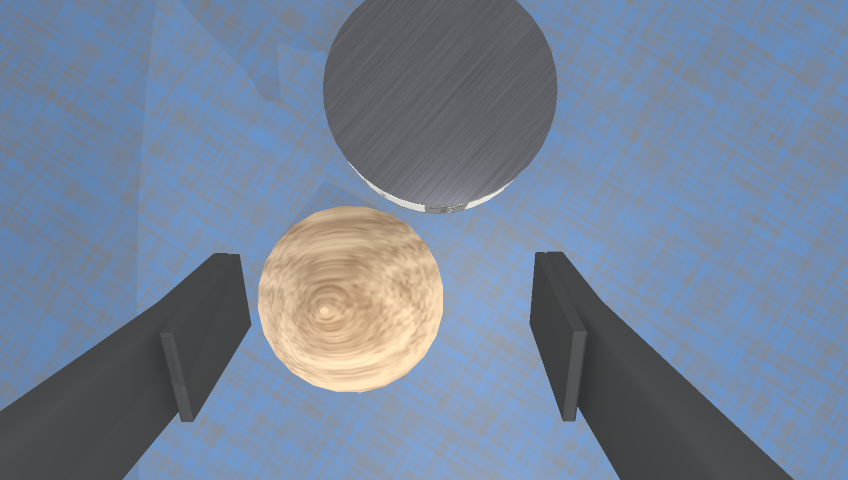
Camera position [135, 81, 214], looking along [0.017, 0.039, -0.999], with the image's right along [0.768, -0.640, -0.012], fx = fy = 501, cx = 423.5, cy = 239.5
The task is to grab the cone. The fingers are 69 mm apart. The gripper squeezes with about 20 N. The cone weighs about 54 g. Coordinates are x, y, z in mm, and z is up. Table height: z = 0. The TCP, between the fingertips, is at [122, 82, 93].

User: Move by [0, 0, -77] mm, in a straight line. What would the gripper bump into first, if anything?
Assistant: The cone

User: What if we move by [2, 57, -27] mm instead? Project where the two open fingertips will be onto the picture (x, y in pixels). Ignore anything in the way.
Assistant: [166, 133] and [395, 131]
